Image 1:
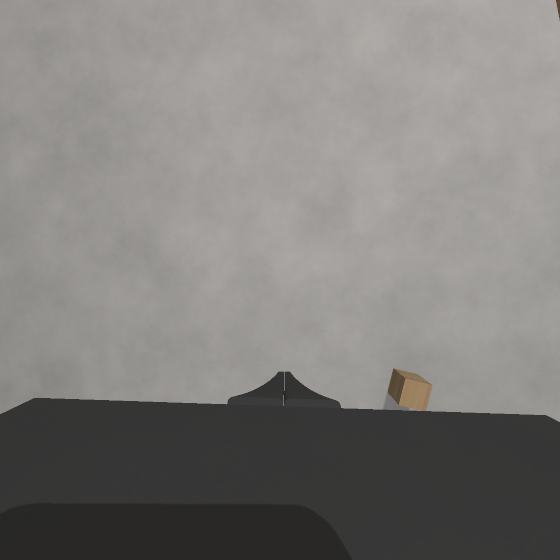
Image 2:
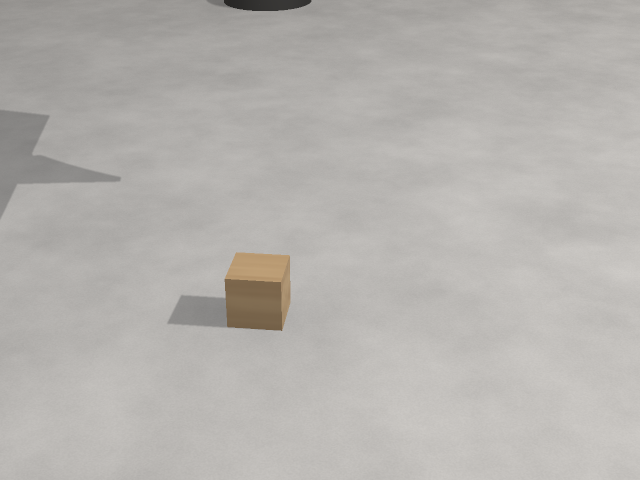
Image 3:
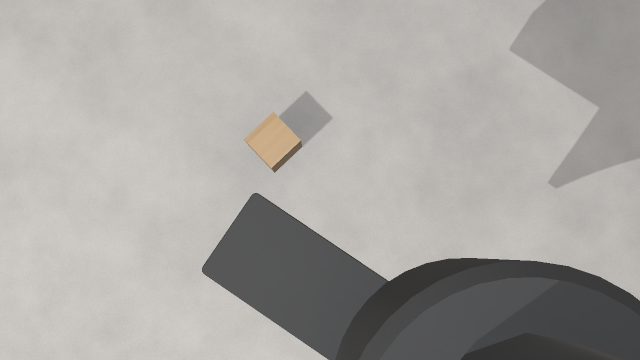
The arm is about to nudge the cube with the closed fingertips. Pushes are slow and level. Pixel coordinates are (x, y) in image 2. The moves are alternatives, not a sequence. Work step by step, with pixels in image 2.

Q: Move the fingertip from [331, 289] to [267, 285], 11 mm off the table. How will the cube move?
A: Center of mass: [258, 290]
Looking along the push, its line passes 8 mm right of the center of mass.
Pushing on the right turns it counterclockwise.
Answer: It slides, and turns counterclockwise by about 25° (seen from above).

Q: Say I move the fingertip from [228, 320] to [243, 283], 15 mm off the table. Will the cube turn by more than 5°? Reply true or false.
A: Center of mass: [258, 290]
Looking along the push, its line passes 7 mm left of the center of mass.
Pushing on the left turns it clockwise.
Answer: true

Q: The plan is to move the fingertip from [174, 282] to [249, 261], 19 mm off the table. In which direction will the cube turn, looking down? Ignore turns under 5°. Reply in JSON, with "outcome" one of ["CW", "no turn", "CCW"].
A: Center of mass: [258, 290]
Looking along the push, its line passes 14 mm left of the center of mass.
Pushing on the left turns it clockwise.
Answer: {"outcome": "CW"}

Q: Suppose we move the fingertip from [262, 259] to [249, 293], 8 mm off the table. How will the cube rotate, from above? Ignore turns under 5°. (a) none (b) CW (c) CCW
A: Center of mass: [258, 290]
Looking along the push, its line passes 5 mm right of the center of mass.
Pushing on the right turns it counterclockwise.
Answer: c

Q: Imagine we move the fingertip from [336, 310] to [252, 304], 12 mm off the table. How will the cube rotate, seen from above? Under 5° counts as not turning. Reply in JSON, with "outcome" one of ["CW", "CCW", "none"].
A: Center of mass: [258, 290]
Looking along the push, its line passes 12 mm left of the center of mass.
Pushing on the left turns it clockwise.
Answer: {"outcome": "CW"}

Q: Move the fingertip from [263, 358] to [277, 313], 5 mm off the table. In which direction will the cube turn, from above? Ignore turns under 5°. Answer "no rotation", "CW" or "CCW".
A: Center of mass: [258, 290]
Looking along the push, its line passes 9 mm right of the center of mass.
Pushing on the right turns it counterclockwise.
Answer: CCW

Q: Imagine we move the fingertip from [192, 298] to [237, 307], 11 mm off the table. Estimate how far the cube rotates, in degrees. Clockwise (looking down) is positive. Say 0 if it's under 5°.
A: Center of mass: [258, 290]
Looking along the push, its line passes 13 mm right of the center of mass.
Pushing on the right turns it counterclockwise.
Answer: -25

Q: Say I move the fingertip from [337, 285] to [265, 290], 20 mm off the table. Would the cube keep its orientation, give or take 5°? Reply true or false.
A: Center of mass: [258, 290]
Looking along the push, its line passes 14 mm left of the center of mass.
Pushing on the left turns it clockwise.
Answer: false
